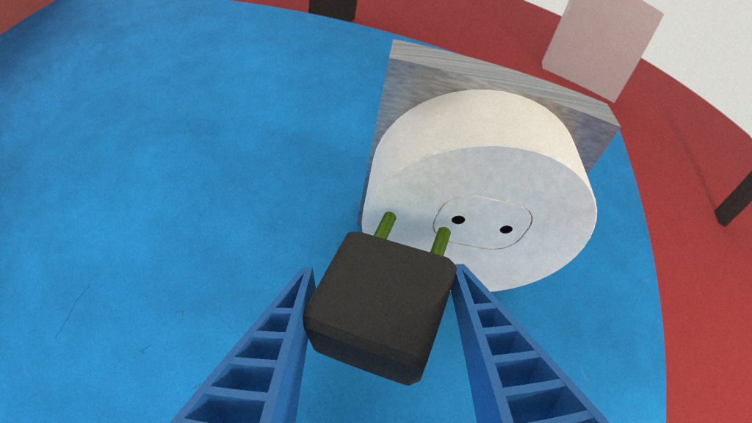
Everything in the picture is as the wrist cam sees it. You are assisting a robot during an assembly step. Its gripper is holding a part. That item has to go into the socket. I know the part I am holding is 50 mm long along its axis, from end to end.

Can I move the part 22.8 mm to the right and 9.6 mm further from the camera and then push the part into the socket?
Not yet. Swing the part's rear end 14° to the right and 5° further from the camera, pivoting on its tip. Roll it 10° clockwise, as seen from its rear end. Then make that move, and slide it straight in.
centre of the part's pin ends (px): [417, 222]
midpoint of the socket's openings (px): [482, 224]
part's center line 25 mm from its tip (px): [392, 283]
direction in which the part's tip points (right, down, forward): [0.36, -0.69, 0.62]
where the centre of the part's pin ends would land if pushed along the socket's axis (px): [418, 208]
